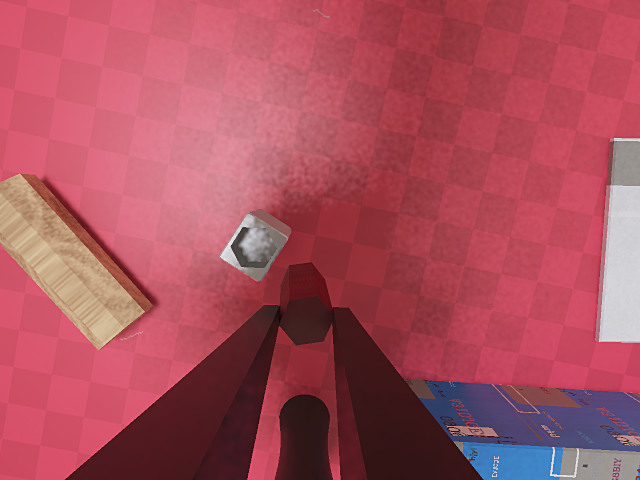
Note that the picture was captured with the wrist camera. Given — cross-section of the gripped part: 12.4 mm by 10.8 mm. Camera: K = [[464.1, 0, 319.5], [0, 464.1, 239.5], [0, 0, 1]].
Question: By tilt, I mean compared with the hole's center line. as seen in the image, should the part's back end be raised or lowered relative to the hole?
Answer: it should be raised.

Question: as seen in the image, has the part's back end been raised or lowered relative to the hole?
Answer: it's been lowered.

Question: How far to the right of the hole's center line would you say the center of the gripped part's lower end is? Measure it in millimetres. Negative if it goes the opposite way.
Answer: 13.9

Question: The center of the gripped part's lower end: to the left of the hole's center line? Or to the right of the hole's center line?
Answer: Right
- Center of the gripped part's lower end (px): (302, 282)

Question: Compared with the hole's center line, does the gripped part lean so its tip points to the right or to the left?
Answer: Left

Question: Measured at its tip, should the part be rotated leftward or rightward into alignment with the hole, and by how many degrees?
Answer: Rightward, 2°

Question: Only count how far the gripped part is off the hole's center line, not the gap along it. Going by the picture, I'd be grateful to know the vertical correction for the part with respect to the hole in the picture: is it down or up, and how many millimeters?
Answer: Up, 9.3 mm

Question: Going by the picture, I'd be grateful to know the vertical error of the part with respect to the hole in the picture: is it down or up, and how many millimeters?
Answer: Down, 9.3 mm
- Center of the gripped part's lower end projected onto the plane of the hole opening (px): (302, 279)
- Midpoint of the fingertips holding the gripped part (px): (306, 313)
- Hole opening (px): (253, 247)
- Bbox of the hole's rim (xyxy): [231, 227, 275, 268]
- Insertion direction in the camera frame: [-0.03, -0.10, 0.99]
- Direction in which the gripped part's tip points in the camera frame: [-0.07, -0.22, 0.97]

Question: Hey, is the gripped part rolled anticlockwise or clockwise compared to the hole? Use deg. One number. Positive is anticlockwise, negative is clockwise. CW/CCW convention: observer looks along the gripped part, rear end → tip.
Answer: 10

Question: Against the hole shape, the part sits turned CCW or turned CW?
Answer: CCW
